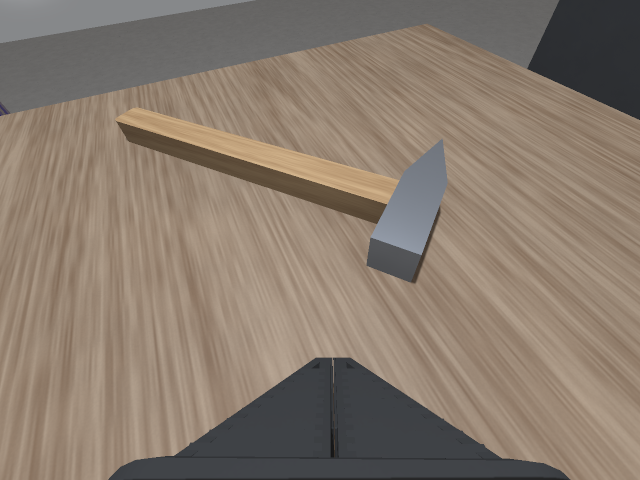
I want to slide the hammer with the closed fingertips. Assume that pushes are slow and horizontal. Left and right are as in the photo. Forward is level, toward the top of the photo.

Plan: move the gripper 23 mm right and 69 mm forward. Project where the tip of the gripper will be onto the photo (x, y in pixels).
[376, 224]

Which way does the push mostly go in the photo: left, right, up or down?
up

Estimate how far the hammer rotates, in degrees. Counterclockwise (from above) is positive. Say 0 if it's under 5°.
0
